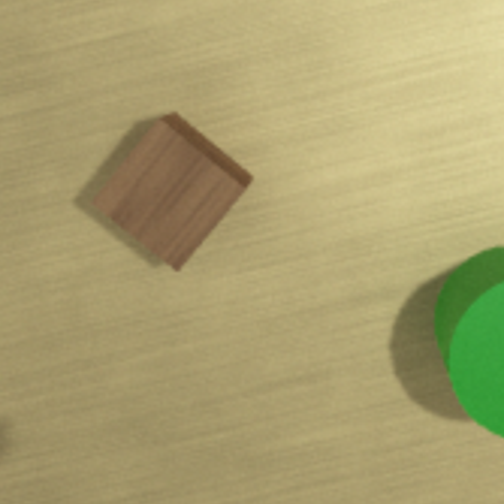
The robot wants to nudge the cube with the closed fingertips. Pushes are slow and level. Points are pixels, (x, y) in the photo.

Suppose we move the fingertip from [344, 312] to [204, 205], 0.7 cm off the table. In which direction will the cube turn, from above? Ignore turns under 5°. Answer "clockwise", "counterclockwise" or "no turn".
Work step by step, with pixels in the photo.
In the photo, it goes mostly left.
The center of mass is at [176, 189]. Projected to the push's height, it's at [180, 186].
The push's line passes through the center of mass.
Pushing left, through the center of mass, slides it with almost no turn.
Answer: no turn
